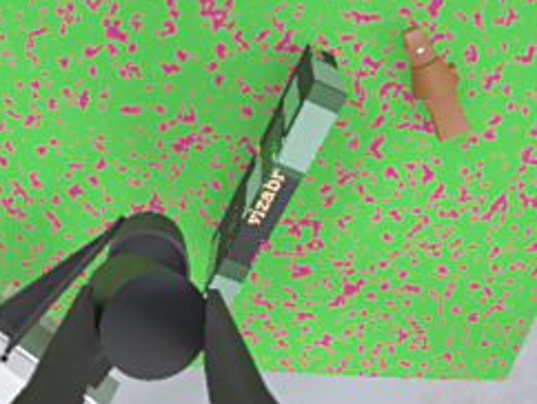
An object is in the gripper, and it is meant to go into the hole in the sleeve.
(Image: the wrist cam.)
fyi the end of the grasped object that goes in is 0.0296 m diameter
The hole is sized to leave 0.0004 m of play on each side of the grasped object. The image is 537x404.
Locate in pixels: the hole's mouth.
(147, 272)

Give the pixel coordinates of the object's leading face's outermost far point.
(123, 336)

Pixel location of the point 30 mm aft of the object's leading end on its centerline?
(152, 323)

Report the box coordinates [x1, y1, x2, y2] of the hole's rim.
[106, 233, 187, 310]

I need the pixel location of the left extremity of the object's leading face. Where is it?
(84, 294)

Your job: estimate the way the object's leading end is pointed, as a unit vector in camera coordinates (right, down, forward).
[-0.30, -0.25, 0.92]

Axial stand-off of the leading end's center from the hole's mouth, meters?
Hard to tell from this far: roughly 0.011 to 0.033 m. A closer look would help.

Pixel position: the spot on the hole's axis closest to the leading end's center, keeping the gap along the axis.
(145, 297)

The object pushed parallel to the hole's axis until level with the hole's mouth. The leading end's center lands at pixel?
(130, 271)

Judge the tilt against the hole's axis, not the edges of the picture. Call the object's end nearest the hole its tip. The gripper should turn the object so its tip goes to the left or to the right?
So the tip goes to the right.

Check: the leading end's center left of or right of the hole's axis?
Left
